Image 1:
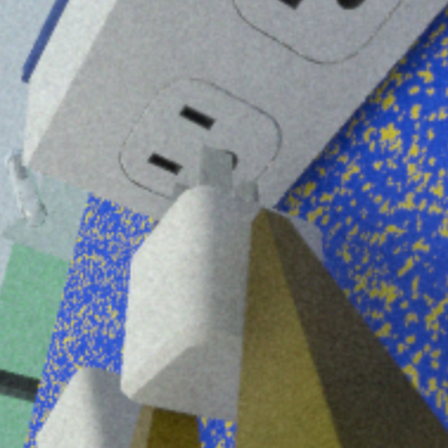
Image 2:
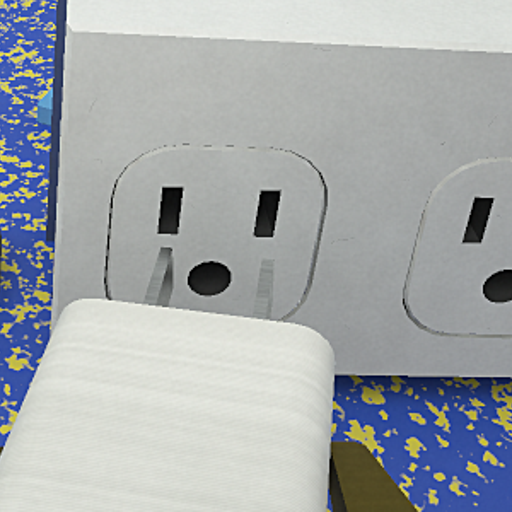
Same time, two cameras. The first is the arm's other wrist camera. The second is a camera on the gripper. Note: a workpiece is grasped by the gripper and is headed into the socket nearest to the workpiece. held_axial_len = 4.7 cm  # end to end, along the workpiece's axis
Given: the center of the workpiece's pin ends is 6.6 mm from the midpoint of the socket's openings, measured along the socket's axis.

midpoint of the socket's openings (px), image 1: (201, 151)
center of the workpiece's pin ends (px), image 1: (222, 177)
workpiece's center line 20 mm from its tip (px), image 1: (223, 257)
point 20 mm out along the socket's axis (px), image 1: (214, 211)
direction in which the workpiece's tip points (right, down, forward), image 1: [0.02, -0.85, 0.52]
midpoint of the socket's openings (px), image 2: (214, 243)
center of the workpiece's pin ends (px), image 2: (216, 303)
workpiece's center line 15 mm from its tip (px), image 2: (197, 391)
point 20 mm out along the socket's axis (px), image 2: (234, 356)
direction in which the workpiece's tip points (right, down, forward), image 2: [0.20, -0.42, 0.89]
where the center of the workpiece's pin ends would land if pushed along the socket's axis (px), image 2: (211, 269)
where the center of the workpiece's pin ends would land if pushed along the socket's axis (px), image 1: (218, 159)
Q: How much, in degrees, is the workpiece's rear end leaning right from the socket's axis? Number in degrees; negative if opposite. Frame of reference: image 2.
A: -15
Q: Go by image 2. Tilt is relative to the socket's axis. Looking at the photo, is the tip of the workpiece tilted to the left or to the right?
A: To the right.
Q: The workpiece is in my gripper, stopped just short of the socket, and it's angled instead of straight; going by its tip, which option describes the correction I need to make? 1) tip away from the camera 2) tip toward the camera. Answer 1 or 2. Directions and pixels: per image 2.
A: 2
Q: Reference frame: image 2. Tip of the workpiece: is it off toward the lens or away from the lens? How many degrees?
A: Away from the lens, 4°
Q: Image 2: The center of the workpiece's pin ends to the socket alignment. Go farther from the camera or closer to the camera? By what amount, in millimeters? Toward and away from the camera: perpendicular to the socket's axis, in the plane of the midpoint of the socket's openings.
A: 4.2 mm closer
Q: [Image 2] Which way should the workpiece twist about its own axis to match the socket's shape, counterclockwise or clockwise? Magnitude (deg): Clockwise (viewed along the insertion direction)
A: 6° clockwise
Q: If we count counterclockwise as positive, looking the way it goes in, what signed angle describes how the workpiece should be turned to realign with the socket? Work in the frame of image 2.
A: -6°
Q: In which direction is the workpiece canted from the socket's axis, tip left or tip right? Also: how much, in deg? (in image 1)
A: 10° right
